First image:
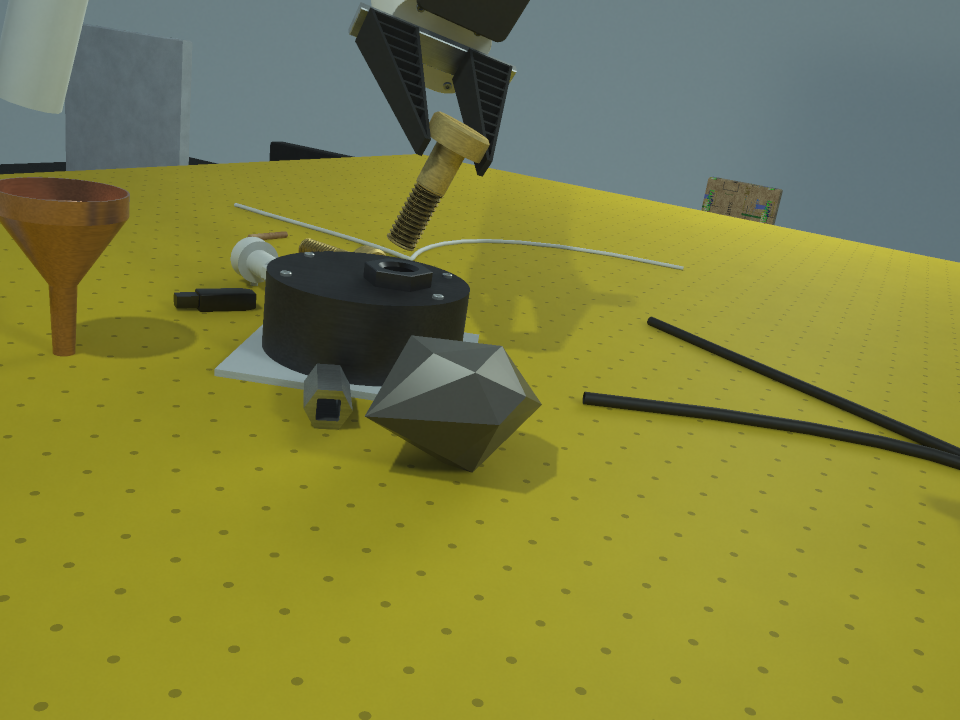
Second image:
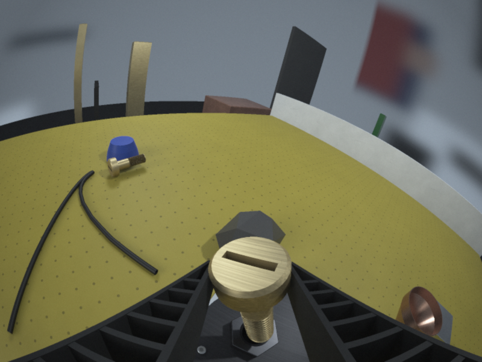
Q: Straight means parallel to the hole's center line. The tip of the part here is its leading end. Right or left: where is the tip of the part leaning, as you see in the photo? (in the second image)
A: right

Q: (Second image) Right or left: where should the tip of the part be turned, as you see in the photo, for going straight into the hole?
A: left

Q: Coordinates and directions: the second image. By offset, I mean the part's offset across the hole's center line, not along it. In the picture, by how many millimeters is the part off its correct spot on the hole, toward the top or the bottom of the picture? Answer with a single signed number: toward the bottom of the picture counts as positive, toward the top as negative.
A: +2.6 mm

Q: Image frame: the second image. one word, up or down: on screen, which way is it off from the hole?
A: down

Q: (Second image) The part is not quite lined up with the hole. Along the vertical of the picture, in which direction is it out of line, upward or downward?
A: Downward

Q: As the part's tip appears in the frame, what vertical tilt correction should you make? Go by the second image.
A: Tip tilted up

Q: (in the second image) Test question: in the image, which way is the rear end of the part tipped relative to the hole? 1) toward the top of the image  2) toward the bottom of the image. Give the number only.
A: 1
